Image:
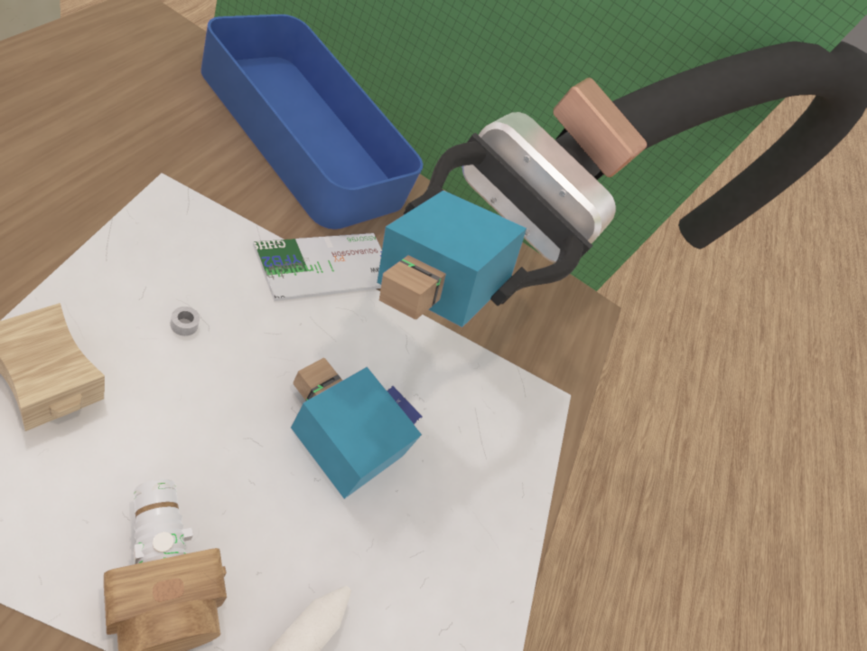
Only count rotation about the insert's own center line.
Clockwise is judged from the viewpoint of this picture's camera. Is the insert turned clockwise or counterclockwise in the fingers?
Counterclockwise

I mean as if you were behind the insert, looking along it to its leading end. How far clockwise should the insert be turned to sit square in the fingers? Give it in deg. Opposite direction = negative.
-22

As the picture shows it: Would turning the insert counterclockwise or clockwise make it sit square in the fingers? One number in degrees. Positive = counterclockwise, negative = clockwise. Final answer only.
-22

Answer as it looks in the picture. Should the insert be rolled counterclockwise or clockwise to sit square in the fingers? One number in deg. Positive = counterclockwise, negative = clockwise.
-22
